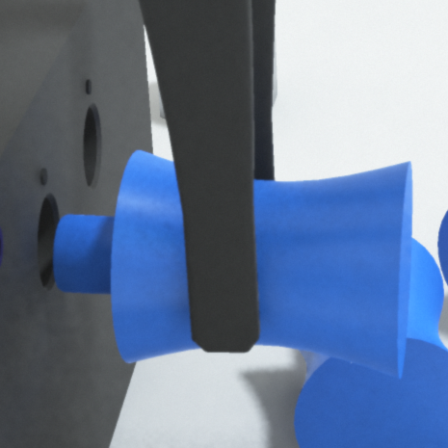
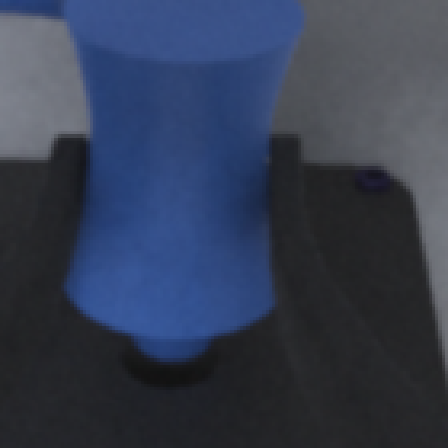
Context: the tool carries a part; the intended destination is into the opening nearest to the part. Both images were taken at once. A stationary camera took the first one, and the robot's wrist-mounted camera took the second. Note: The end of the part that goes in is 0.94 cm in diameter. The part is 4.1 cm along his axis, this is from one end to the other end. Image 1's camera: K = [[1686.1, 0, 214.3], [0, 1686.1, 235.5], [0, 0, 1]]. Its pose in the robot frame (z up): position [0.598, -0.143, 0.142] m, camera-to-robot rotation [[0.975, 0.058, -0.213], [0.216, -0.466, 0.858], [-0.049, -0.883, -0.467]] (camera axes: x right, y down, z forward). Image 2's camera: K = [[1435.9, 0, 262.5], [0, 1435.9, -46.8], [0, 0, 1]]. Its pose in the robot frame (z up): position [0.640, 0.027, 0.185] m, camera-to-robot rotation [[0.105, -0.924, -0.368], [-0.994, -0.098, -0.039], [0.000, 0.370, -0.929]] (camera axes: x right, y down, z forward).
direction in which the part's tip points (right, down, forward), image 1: [-0.99, -0.05, 0.16]
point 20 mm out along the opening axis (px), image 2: (170, 205)
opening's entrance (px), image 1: (49, 241)
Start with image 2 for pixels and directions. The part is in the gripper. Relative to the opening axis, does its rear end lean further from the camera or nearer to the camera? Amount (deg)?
1° further
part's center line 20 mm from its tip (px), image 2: (178, 185)
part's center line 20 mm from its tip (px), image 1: (226, 261)
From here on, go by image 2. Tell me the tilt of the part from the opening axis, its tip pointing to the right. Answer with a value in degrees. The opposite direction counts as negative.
-2
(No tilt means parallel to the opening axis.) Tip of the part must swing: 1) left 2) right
2
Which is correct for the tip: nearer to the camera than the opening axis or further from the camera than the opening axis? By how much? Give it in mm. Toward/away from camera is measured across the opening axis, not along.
1.5 mm further
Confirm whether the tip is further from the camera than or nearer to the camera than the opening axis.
further
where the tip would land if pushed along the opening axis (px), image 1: (50, 252)
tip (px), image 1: (62, 253)
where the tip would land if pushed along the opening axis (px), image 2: (172, 347)
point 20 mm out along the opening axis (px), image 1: (213, 244)
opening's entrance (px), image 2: (171, 355)
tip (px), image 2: (172, 336)
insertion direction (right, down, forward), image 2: [-0.02, 0.93, 0.37]
